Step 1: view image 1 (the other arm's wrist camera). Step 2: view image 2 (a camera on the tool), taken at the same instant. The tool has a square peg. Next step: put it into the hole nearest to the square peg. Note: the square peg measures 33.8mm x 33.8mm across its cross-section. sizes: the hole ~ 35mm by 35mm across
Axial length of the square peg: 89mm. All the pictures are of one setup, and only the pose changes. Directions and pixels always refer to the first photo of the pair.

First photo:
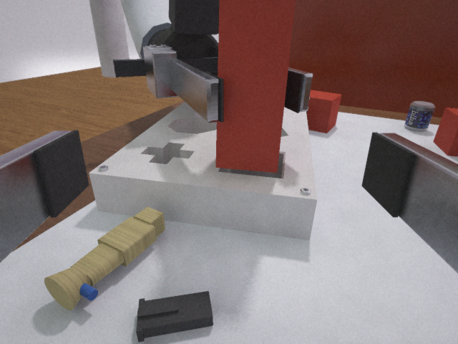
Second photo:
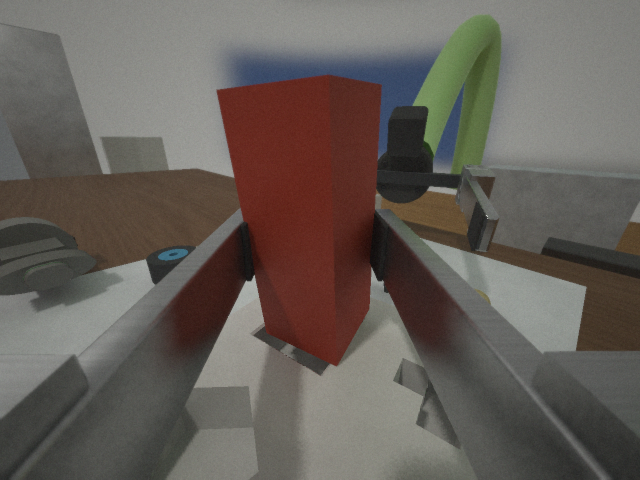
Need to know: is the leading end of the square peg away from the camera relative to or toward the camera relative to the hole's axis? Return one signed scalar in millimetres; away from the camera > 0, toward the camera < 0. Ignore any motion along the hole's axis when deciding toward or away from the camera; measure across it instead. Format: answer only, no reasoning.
-3.3
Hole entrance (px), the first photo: (254, 161)
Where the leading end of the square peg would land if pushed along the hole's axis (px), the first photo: (248, 163)

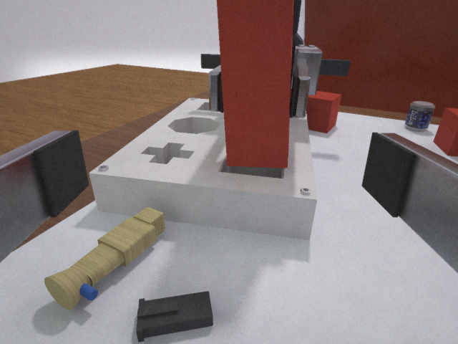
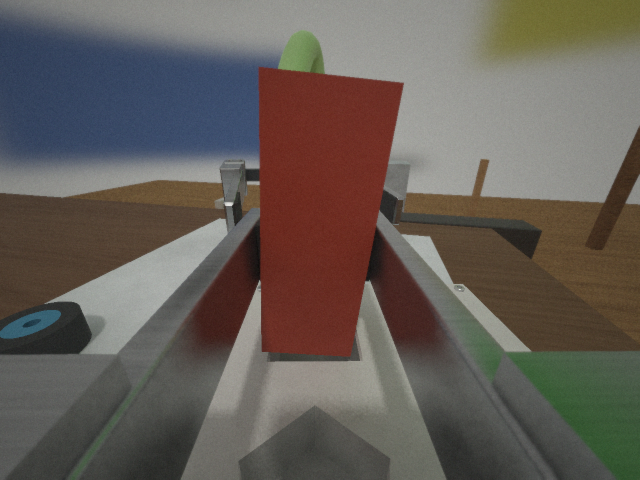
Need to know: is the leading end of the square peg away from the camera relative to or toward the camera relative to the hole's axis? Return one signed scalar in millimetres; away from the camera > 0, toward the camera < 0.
0.7
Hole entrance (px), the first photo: (254, 161)
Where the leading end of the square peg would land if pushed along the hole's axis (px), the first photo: (259, 160)
